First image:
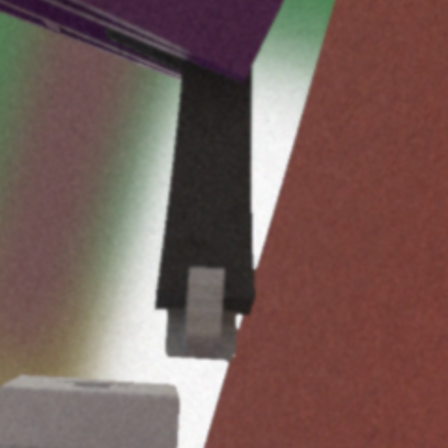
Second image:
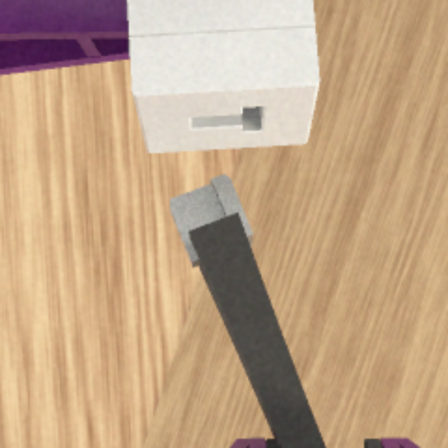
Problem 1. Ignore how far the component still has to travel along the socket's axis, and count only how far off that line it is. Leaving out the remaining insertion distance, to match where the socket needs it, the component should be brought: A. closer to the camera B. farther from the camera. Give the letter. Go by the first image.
B
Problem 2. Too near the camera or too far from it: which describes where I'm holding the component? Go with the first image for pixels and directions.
Too near the camera.
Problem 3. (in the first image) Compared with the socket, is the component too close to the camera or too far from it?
Too close
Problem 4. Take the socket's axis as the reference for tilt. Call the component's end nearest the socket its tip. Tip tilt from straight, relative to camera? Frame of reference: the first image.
18° toward the camera.
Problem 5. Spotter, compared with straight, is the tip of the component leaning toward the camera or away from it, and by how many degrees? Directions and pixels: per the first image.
Toward the camera, 18°
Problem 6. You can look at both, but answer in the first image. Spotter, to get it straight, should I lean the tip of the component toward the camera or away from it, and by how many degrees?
Away from the camera, 18°
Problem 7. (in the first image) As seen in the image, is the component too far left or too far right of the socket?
Too far right
